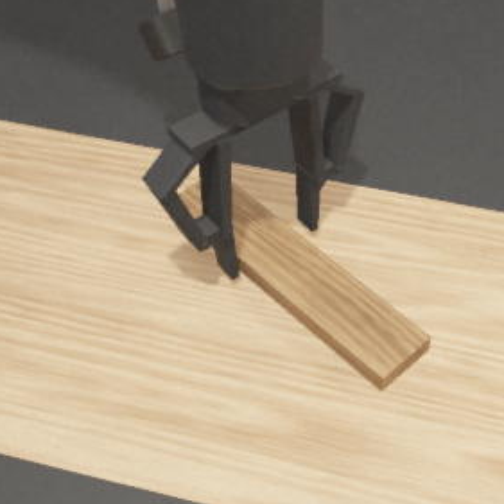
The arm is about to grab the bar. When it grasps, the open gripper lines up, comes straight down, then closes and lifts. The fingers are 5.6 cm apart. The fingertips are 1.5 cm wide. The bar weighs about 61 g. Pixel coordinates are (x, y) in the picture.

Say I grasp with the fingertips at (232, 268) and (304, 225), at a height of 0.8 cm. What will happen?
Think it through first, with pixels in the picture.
Way in: clear.
The fingers overlap it by 0.6 cm from their tips.
Width at the pads: 4.0 cm
Once gripped, the pads press on it head-on.
Weight: about 61 g
Center of mass: (291, 270), 2.4 cm horizontally from the middle of where it's gripped
The pads can hold that.
Answer: It's held firmly, and lifts cleanly.
